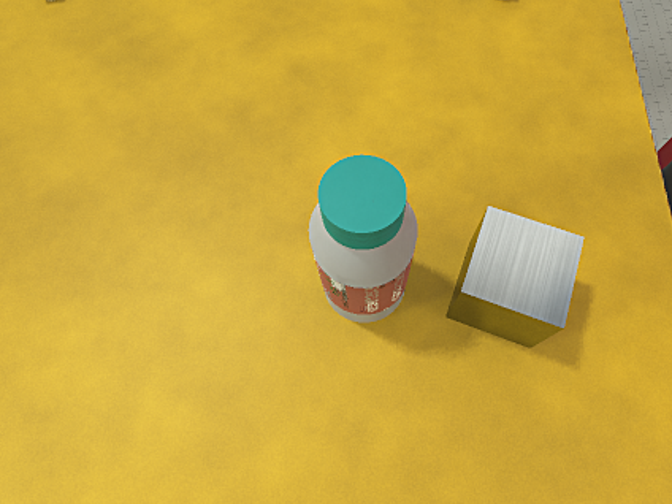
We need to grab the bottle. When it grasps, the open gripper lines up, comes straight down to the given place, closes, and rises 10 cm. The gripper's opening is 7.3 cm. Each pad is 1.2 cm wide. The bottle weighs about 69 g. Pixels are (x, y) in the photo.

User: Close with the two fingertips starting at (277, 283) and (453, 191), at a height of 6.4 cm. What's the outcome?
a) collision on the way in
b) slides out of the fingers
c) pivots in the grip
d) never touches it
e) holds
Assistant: e
